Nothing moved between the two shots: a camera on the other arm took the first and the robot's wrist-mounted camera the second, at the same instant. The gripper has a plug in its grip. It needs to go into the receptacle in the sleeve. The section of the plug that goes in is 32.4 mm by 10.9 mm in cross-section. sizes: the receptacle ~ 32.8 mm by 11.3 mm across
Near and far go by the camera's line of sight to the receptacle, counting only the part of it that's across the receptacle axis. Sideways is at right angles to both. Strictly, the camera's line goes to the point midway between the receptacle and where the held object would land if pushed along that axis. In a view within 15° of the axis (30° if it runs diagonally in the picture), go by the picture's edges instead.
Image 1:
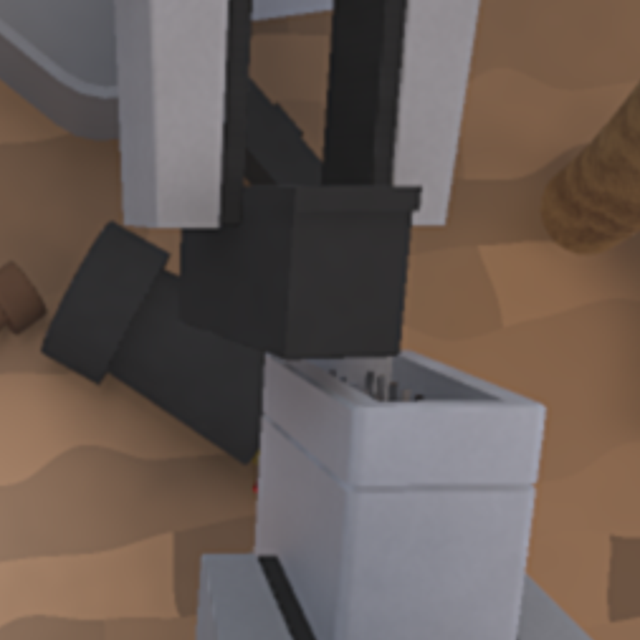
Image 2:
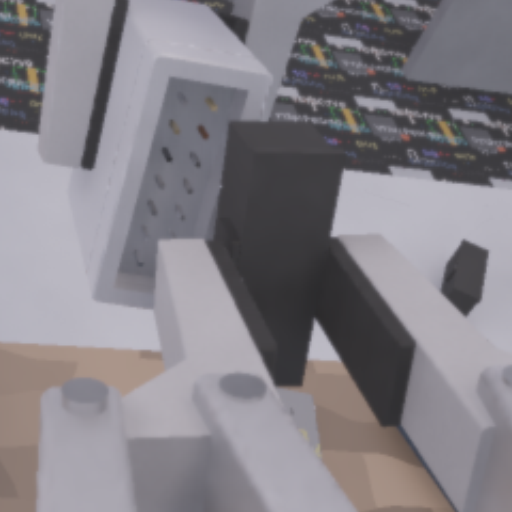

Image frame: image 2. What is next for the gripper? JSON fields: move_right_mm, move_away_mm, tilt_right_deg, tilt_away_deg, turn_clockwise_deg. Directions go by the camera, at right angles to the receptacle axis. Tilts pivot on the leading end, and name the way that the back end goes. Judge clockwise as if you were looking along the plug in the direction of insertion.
{"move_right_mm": -6.6, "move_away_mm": -8.9, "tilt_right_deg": 0, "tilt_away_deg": 0, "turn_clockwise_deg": 9}

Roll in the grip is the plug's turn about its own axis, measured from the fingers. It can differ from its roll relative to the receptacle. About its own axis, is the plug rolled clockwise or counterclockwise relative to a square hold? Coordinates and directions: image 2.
Clockwise
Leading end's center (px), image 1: (276, 337)
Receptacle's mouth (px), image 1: (386, 374)
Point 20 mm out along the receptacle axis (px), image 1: (405, 162)
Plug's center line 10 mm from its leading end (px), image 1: (282, 234)
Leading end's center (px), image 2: (252, 230)
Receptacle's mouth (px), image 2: (178, 193)
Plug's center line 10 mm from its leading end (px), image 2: (270, 261)
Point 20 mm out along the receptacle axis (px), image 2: (207, 255)
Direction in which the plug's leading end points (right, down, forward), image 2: [-0.03, -0.46, 0.89]
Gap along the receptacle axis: 3 mm
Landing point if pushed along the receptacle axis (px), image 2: (246, 220)
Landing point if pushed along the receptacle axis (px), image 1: (274, 371)
